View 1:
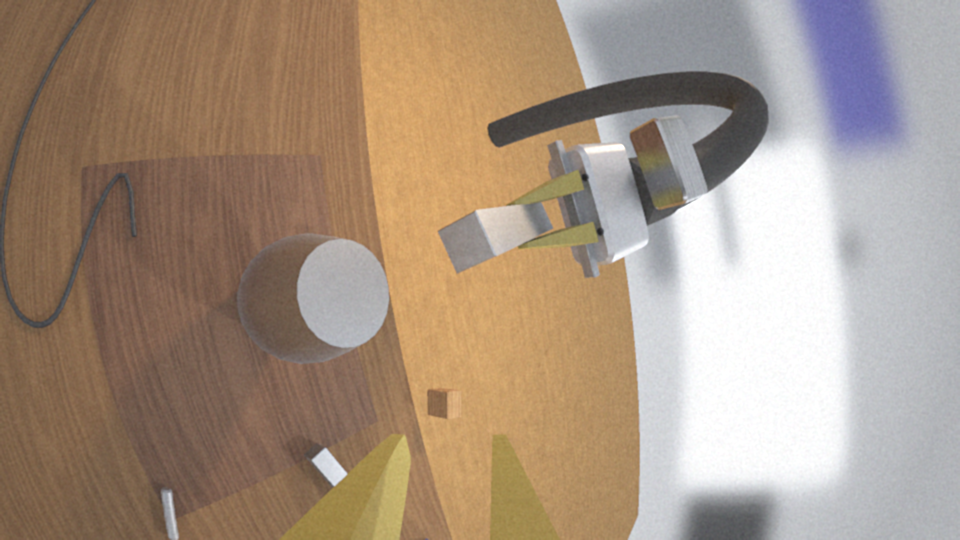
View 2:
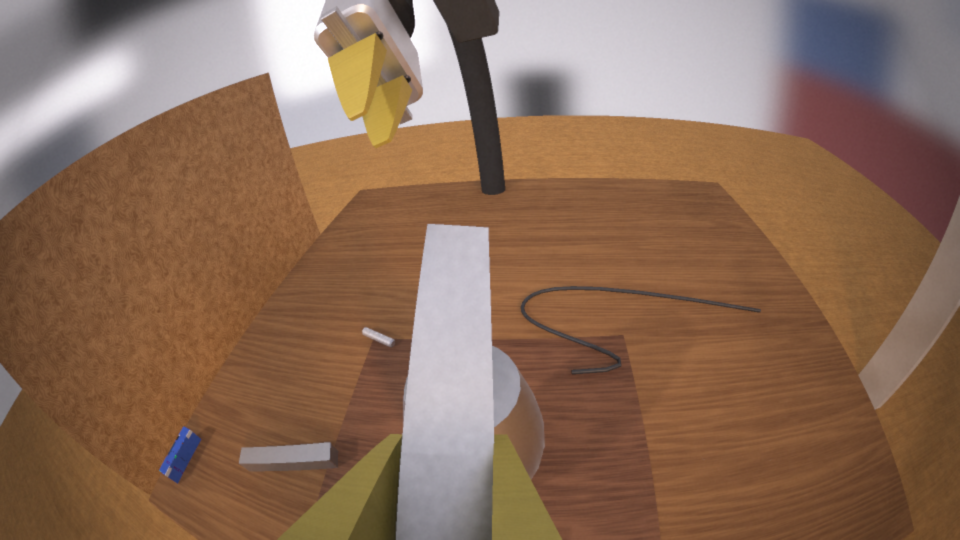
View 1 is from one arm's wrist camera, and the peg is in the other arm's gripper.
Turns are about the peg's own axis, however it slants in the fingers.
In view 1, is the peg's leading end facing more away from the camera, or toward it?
Toward
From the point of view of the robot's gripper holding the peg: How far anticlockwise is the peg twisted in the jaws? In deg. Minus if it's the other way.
-9
